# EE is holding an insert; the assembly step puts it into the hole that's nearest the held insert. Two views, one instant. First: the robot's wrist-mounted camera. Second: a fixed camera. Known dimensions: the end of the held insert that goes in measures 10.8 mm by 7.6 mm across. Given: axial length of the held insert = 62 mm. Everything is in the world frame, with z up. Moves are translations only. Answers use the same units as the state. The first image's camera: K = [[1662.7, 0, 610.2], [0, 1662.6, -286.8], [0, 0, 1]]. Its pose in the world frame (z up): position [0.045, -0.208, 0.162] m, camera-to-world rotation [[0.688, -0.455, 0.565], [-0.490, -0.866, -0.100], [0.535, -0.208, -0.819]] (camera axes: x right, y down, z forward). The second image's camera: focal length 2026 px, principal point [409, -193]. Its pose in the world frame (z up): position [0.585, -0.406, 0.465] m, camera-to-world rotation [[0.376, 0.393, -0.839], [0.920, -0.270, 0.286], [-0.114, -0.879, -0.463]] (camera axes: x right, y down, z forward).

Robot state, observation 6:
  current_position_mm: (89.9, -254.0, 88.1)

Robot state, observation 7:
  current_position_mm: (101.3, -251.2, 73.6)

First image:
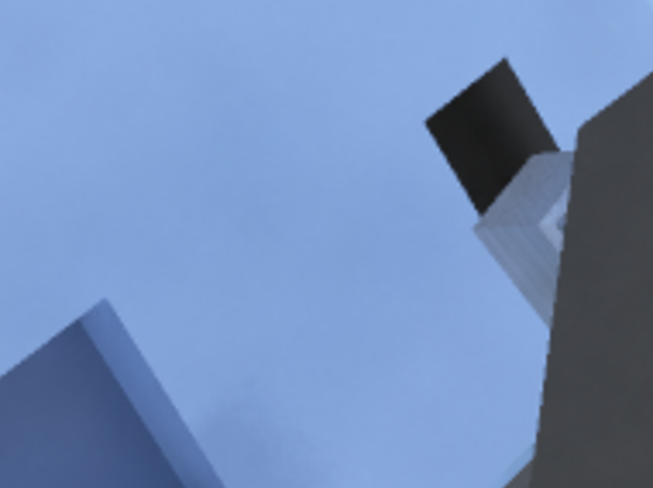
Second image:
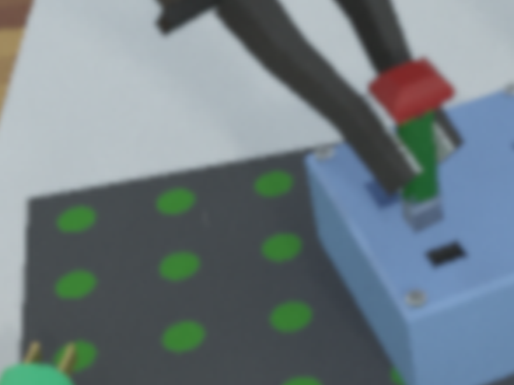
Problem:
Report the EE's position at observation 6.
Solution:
(89.9, -254.0, 88.1)
